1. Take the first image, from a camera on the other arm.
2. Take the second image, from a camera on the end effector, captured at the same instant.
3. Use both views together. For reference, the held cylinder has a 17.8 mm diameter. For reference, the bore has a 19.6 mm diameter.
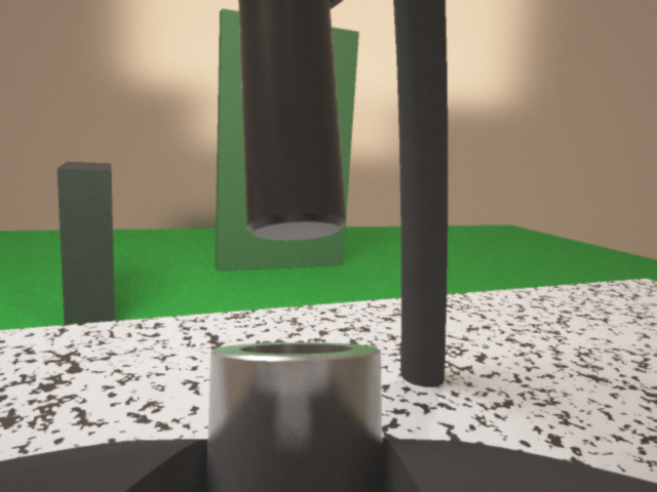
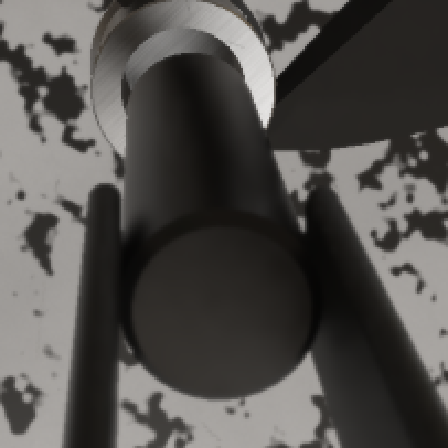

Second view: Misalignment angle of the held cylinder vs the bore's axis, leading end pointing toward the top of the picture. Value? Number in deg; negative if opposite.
5
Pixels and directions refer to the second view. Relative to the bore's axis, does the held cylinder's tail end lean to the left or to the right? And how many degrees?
0°
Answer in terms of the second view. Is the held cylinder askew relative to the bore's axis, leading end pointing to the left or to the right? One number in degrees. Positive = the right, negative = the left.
0
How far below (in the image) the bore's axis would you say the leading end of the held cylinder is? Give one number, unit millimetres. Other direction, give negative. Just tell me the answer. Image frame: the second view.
0
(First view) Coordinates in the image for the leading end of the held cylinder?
(297, 231)
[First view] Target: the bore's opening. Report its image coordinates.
(296, 348)
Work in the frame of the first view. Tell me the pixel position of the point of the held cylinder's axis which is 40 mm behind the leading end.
(286, 29)
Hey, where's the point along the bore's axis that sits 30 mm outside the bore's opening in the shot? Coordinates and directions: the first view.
(297, 180)
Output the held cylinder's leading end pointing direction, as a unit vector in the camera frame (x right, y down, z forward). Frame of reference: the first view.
[0.07, 0.98, -0.18]
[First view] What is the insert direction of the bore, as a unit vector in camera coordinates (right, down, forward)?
[0.00, 0.99, -0.13]
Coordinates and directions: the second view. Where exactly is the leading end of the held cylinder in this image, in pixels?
(190, 113)
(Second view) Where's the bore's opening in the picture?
(183, 89)
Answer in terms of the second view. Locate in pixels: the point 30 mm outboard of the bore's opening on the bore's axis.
(190, 129)
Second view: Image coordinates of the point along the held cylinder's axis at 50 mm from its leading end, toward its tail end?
(212, 254)
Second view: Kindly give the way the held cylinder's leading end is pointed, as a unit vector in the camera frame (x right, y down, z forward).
[-0.01, -0.17, 0.99]
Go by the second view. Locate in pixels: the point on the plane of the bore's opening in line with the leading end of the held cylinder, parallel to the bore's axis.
(185, 88)
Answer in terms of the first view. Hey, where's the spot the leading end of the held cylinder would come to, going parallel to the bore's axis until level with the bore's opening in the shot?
(296, 348)
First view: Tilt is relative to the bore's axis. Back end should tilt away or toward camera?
toward
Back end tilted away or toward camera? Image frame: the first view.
away
